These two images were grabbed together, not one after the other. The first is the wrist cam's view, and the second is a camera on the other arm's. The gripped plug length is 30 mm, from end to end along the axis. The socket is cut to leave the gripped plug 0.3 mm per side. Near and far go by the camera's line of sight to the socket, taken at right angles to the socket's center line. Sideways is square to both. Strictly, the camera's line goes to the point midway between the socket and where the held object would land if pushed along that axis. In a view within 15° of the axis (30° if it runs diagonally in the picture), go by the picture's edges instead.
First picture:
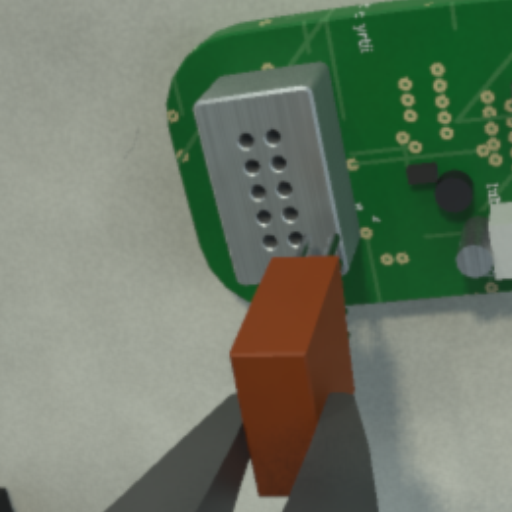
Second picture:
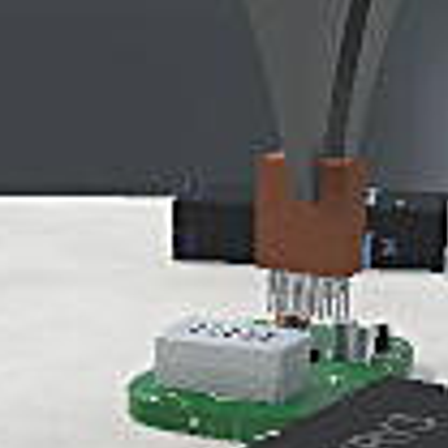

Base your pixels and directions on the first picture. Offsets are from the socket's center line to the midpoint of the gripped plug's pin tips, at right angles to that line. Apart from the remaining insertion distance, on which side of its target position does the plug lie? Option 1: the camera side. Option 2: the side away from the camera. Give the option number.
2
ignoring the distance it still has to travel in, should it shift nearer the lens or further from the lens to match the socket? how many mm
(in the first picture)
nearer the lens, 7.1 mm
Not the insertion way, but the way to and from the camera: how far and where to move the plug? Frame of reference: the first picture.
7.1 mm closer to the camera
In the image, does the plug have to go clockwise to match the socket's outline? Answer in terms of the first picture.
No.
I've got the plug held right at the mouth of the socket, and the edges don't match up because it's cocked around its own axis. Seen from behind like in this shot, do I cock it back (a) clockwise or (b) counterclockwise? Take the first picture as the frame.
b
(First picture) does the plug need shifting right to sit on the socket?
no
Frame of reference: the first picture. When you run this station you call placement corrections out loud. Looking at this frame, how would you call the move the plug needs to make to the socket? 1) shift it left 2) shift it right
1
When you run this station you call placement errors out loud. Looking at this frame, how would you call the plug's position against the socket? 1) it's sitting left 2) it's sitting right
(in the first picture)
2
